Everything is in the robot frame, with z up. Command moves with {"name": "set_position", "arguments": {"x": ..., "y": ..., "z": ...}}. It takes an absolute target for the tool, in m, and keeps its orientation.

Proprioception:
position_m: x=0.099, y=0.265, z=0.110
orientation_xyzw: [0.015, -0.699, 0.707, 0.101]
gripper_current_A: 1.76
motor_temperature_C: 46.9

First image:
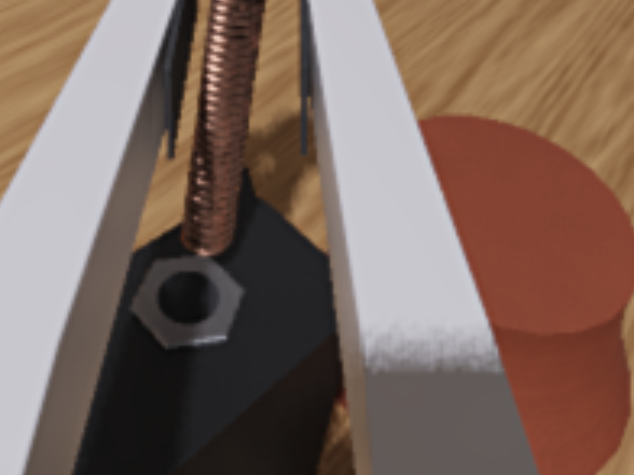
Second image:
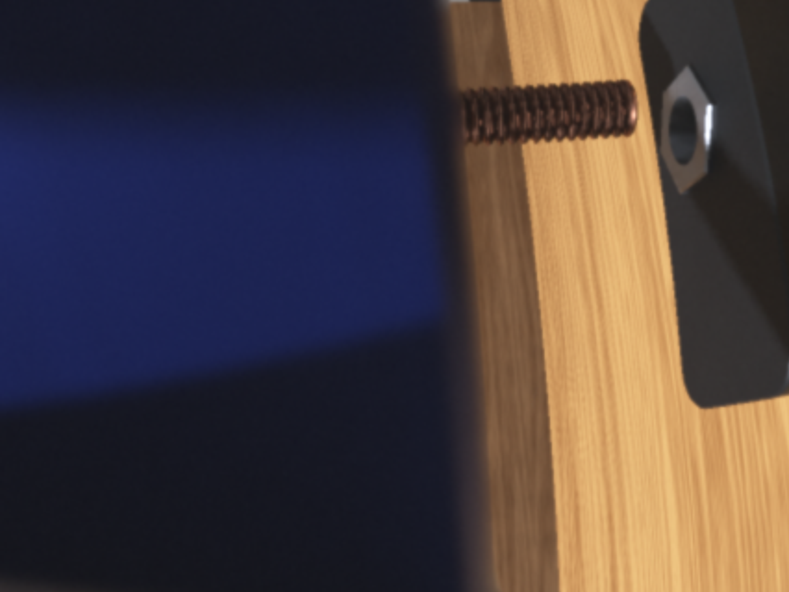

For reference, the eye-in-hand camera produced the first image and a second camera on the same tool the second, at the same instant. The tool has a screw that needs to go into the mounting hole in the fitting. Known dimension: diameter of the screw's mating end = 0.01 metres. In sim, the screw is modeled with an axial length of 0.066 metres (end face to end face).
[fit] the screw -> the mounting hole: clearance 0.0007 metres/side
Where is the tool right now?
x=0.099, y=0.265, z=0.110

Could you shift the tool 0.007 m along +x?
{"name": "set_position", "arguments": {"x": 0.106, "y": 0.265, "z": 0.110}}
